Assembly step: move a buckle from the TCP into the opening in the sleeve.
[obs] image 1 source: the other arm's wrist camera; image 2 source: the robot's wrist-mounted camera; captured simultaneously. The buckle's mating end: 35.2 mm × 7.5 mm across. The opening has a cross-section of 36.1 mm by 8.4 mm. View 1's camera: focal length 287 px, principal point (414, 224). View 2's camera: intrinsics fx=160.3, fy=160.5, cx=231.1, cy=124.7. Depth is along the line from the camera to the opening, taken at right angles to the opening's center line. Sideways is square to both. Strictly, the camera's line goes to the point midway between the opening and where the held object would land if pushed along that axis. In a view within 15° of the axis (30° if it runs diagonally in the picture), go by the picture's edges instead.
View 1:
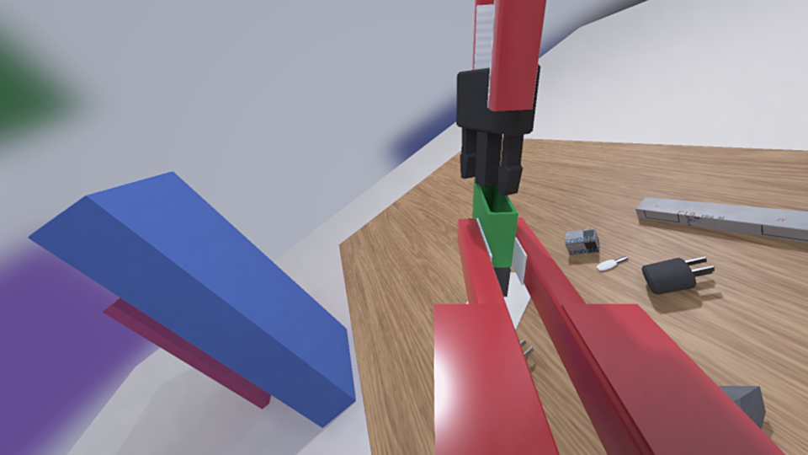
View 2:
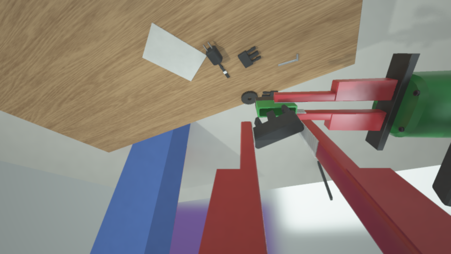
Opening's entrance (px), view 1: (493, 193)
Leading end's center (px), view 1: (486, 184)
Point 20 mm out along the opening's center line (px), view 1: (497, 146)
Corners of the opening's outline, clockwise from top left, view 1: (477, 179), (494, 178), (513, 212), (490, 212)
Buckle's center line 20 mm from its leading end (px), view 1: (489, 137)
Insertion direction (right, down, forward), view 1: [0.05, 0.88, 0.48]
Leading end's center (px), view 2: (271, 114)
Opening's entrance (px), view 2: (277, 111)
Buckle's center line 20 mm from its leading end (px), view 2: (273, 122)
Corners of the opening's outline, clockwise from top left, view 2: (259, 108), (296, 107), (295, 115), (259, 116)
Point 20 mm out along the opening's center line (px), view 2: (281, 119)
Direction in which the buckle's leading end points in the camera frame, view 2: [0.12, -0.41, 0.90]
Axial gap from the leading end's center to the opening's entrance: 1.7 mm
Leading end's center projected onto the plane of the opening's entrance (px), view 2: (270, 113)
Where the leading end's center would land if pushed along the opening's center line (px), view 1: (486, 188)
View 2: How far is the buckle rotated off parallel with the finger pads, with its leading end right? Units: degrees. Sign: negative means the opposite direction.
3
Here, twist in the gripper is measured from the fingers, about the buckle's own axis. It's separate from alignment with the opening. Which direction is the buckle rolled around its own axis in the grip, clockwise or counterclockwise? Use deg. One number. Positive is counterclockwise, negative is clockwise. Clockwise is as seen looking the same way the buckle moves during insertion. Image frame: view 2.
27
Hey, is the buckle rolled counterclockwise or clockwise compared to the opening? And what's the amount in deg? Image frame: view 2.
27 degrees counterclockwise
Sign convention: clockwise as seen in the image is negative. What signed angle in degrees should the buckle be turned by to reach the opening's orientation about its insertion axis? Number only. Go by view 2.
-27
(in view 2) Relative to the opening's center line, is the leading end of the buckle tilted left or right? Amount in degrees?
3 degrees right
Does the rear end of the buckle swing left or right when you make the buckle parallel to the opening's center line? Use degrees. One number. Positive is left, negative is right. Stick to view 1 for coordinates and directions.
-1
